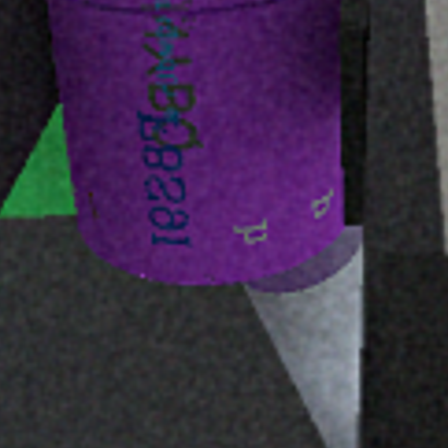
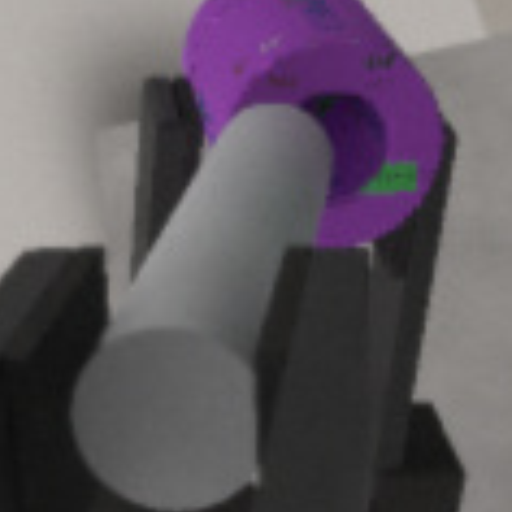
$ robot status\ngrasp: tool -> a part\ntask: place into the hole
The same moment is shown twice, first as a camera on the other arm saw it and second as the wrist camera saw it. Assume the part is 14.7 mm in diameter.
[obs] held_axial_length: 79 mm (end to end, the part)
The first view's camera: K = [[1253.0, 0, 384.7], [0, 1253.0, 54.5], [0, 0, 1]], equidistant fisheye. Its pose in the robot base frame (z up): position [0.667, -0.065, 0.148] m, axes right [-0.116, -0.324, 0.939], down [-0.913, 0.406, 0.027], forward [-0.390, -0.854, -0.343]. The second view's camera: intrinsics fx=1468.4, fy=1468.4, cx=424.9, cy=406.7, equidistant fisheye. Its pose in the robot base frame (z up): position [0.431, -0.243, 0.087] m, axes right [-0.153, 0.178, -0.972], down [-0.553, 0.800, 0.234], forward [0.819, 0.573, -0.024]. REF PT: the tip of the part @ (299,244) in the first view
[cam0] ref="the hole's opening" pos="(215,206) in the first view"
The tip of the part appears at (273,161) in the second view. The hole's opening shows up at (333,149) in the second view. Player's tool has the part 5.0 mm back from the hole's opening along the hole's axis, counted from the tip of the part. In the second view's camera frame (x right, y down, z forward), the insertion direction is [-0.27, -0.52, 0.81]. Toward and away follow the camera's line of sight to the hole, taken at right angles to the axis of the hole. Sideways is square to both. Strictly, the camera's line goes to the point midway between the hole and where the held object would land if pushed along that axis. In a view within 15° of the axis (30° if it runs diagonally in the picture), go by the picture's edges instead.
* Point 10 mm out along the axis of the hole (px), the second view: (351,179)
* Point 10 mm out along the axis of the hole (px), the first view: (221,282)
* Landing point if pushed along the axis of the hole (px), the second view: (266,146)
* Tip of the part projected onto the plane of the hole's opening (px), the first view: (297,205)
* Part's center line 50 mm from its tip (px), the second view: (220,291)
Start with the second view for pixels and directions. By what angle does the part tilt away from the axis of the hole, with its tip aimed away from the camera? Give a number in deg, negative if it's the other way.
15
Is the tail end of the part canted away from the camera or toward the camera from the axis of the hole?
Toward
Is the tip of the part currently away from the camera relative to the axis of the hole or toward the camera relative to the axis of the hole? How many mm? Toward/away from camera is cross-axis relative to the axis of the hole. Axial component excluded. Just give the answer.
Toward, 5 mm
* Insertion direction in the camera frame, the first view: [0.00, -0.90, -0.43]
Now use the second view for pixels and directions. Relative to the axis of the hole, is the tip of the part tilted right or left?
Right
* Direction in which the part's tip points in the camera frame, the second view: [0.00, -0.40, 0.92]
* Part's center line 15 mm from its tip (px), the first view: (342,337)
